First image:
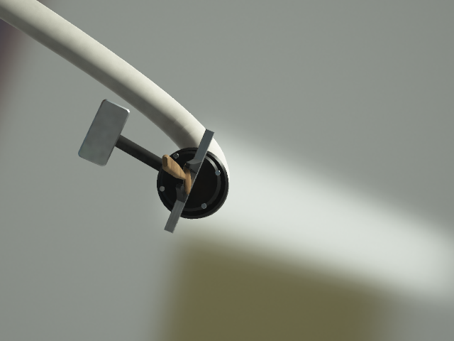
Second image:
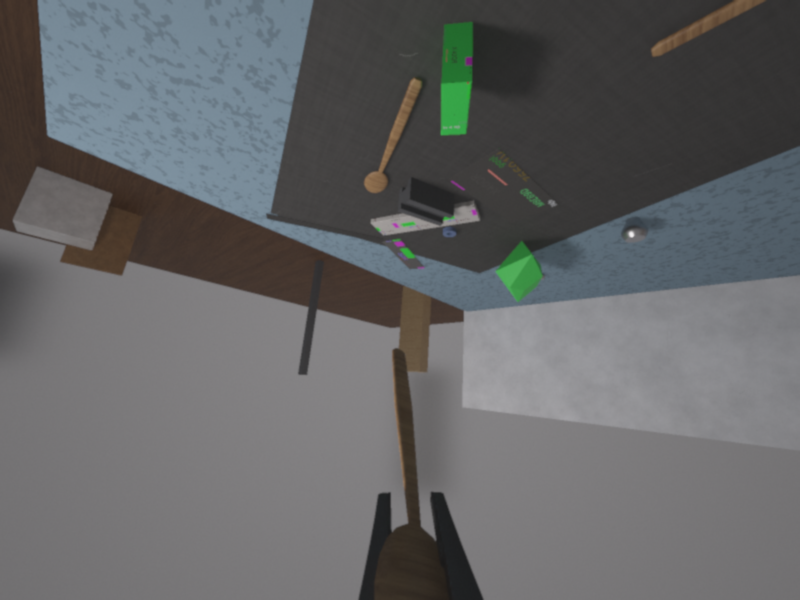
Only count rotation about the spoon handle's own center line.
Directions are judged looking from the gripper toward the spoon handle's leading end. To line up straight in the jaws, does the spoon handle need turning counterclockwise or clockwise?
Counterclockwise
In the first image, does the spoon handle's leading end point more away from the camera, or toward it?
Toward
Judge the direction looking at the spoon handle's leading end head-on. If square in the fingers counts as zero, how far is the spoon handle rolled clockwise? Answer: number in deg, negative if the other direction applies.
-26
